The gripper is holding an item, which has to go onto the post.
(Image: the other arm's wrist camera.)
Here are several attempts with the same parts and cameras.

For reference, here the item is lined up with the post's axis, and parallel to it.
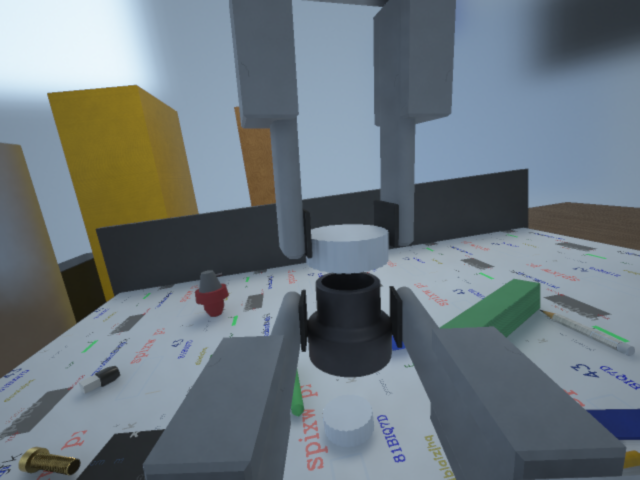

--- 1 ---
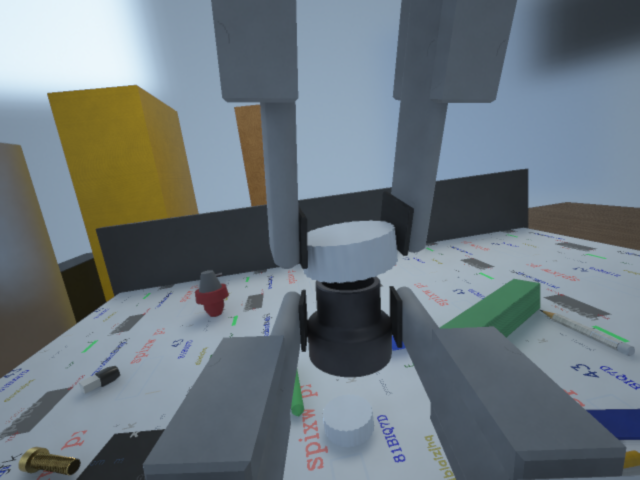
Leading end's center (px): [350, 264]
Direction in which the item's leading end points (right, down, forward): [0.15, 0.96, 0.24]
